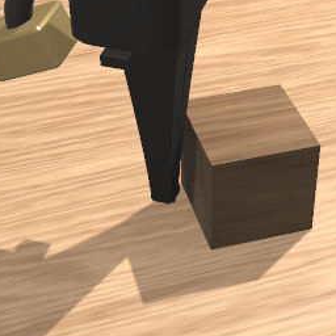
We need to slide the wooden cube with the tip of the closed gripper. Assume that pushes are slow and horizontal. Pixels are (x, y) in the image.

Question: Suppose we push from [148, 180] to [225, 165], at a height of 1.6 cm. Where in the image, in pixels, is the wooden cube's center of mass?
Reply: [246, 165]

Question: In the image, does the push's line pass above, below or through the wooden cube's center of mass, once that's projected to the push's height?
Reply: Above it

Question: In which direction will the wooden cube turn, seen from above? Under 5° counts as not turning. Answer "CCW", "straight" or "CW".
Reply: CW
